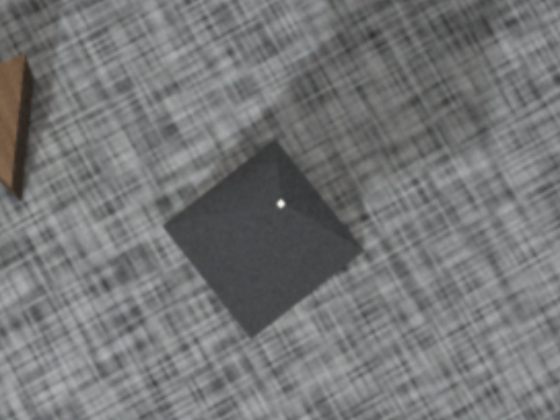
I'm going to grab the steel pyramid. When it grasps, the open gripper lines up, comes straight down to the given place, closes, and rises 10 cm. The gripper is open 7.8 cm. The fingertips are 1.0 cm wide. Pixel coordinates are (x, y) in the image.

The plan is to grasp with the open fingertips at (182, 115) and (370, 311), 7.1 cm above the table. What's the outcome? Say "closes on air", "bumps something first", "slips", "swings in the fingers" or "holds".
holds
